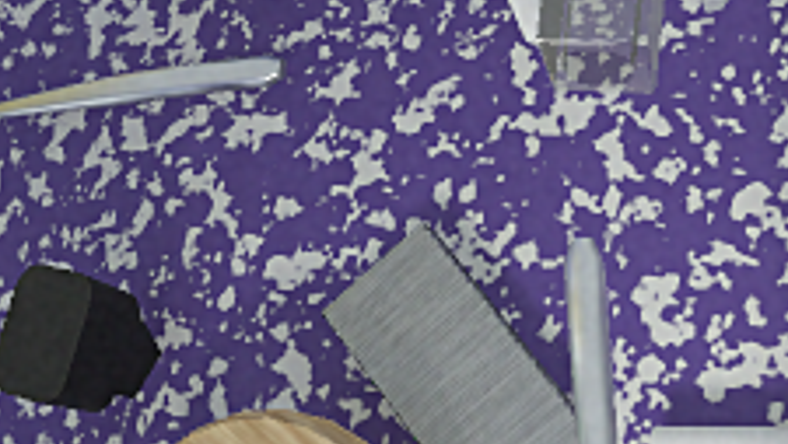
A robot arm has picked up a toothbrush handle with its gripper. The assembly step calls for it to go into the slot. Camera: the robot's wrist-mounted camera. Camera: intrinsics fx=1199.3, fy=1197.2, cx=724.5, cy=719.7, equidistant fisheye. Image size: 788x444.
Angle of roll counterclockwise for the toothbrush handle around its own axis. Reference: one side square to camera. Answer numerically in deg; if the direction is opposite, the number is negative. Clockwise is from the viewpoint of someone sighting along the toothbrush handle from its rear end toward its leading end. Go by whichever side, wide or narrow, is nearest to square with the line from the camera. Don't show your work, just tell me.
3
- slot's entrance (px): (598, 68)

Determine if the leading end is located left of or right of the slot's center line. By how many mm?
0.4 mm right

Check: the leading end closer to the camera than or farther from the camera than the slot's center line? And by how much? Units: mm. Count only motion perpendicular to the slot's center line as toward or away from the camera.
4.6 mm farther

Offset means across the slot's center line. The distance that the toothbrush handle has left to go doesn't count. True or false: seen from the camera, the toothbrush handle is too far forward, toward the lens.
False

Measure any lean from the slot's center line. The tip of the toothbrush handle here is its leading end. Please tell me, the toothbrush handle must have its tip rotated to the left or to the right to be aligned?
To the right.
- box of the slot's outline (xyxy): [561, 50, 634, 86]
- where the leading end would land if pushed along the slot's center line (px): (599, 80)
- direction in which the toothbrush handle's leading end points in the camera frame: [-0.08, -0.99, -0.14]
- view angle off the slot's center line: 66°
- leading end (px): (582, 242)

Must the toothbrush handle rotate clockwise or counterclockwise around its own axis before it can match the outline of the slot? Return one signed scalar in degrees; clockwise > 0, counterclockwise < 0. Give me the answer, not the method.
-2
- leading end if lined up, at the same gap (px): (581, 234)
